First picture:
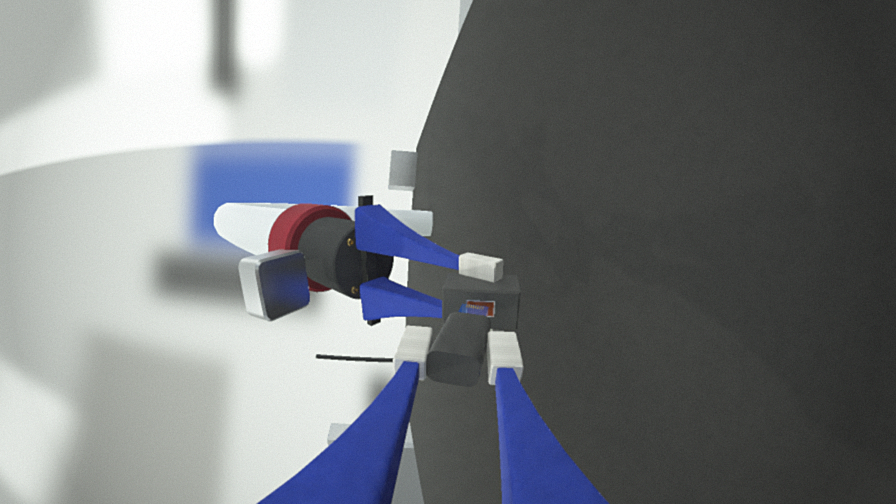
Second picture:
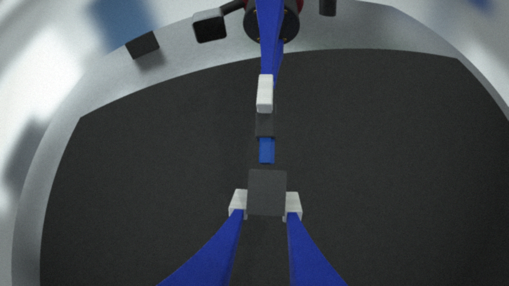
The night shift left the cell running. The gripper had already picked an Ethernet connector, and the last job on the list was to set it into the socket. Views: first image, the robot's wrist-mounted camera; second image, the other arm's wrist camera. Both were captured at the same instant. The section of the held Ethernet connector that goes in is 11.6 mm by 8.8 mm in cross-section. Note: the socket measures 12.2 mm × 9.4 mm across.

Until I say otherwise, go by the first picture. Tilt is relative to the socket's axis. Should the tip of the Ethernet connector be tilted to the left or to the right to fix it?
The tip should be tilted to the left.
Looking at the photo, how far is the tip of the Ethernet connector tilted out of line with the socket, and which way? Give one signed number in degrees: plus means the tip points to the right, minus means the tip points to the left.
6°
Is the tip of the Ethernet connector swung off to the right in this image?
Yes.
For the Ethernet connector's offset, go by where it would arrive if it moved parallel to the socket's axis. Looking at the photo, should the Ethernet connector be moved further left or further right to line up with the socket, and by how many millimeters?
Further right, 2.3 mm
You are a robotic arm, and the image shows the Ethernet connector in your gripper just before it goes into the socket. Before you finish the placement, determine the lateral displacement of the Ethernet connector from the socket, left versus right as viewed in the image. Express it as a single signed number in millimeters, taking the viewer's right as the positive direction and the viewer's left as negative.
-2.3 mm
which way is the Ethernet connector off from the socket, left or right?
left
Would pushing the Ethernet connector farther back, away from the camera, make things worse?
No
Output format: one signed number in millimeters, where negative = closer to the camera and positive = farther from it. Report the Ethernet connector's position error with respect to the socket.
-0.8
